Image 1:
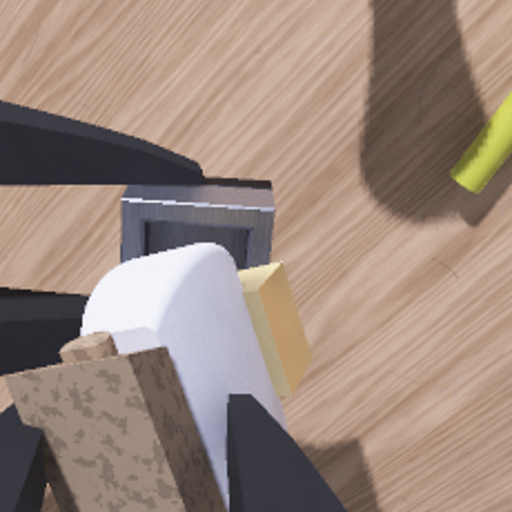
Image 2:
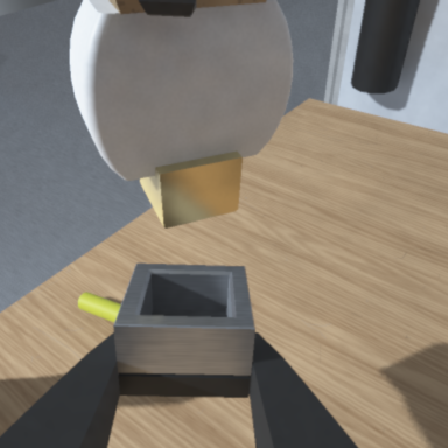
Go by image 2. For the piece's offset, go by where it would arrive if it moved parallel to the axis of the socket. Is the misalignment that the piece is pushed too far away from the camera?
Yes
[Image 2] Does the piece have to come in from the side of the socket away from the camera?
Yes
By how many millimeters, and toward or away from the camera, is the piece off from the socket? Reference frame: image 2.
14 mm away from the camera.
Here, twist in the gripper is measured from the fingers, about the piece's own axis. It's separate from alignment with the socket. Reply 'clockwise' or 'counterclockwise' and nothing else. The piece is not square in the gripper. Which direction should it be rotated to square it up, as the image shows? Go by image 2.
clockwise
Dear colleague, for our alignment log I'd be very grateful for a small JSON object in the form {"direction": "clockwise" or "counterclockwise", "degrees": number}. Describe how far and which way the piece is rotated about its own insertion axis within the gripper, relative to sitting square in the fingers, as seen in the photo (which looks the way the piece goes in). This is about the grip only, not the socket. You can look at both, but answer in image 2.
{"direction": "counterclockwise", "degrees": 23}
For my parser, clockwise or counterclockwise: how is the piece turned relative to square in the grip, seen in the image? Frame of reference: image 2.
counterclockwise
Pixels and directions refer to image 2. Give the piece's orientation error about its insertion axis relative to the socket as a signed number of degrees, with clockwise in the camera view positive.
-23°
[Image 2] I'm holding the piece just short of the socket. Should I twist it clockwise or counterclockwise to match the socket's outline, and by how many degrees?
Clockwise, 23 degrees.
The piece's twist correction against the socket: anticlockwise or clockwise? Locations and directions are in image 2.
The twist correction is clockwise.
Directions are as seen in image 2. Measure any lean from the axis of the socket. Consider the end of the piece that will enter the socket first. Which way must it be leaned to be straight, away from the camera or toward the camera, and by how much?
Toward the camera, 19°
